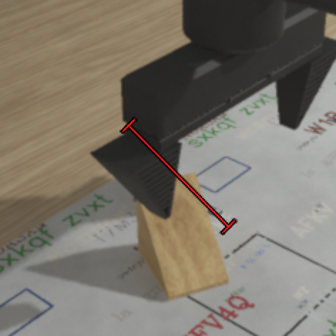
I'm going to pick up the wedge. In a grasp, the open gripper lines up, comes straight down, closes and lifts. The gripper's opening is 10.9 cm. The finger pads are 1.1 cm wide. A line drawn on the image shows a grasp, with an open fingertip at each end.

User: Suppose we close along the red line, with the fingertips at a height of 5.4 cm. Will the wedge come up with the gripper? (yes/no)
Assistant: no
